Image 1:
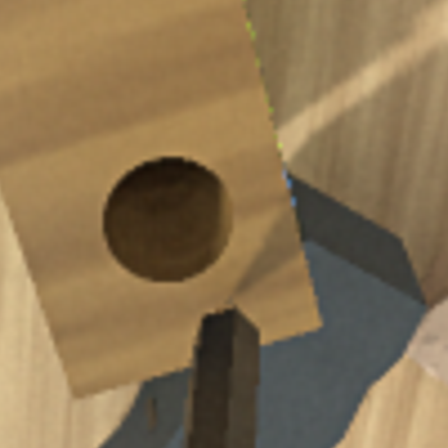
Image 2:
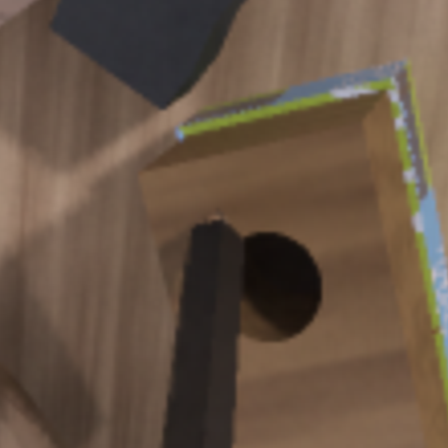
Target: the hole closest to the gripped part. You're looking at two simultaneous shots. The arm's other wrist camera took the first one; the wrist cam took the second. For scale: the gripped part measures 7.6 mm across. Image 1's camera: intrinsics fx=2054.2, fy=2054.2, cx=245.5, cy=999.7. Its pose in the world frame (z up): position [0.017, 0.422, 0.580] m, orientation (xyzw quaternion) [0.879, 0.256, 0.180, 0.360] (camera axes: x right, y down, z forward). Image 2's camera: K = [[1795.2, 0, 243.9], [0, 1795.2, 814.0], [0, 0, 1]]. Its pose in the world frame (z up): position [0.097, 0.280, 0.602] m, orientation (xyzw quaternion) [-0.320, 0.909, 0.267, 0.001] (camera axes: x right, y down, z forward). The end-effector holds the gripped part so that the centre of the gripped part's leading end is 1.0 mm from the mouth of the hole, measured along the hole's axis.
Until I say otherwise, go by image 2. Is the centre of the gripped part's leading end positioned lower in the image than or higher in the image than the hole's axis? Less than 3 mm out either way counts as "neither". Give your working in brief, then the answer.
Leading end at (218,213), hole at (268,288)
Gap along the axis ≈ 1.0 mm
Pushed straight in, it lands at (219,212)
Its miss has a component of 74.2 px toward the top of the picture
Scale that way ≈ 7.89 px/mm
Offset = 74.2 / 7.89 = 9.4 mm
So: Higher

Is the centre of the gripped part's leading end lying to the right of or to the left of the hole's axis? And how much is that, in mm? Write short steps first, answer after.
Leading end at (218,213), hole at (268,288)
Gap along the axis ≈ 1.0 mm
Pushed straight in, it lands at (219,212)
Its miss has a component of 49.0 px to the left
Scale that way ≈ 7.59 px/mm
Offset = 49.0 / 7.59 = 6.5 mm
So: 6.5 mm left

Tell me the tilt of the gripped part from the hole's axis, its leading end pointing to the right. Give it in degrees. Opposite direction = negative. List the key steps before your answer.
Leading end at (218,213)
50 mm back along its center line: (202,380)
If it were straight, that would be at (129,307)
The difference has a component of 69.8 px to the right
At about 9.28 px/mm, that's 69.8 / 9.28 = 7.5 mm
Its back end leans asin(7.5 / 50) = 9° that way, so its leading end points to the left
So: -9

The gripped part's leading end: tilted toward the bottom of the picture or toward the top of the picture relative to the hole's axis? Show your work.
Leading end at (218,213)
50 mm back along its center line: (202,380)
If it were straight, that would be at (129,307)
The difference has a component of 72.9 px toward the bottom of the picture
At about 9.47 px/mm, that's 72.9 / 9.47 = 7.7 mm
Its back end leans asin(7.7 / 50) = 9° that way, so its leading end points toward the top of the picture
So: Up

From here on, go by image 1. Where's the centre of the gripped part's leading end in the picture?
(229,302)

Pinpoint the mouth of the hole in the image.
(168,221)

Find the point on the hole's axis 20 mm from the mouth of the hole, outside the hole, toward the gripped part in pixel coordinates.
(189,313)

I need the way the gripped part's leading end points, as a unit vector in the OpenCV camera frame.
[0.02, -0.62, 0.78]

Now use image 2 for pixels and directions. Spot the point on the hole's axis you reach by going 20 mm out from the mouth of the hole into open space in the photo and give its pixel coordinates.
(241,326)

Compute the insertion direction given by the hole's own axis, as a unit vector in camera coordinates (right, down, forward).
[0.17, -0.48, 0.86]

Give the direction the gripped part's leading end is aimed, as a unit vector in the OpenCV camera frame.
[0.02, -0.62, 0.78]

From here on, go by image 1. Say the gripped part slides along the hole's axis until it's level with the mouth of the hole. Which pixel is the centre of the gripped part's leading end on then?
(228,297)
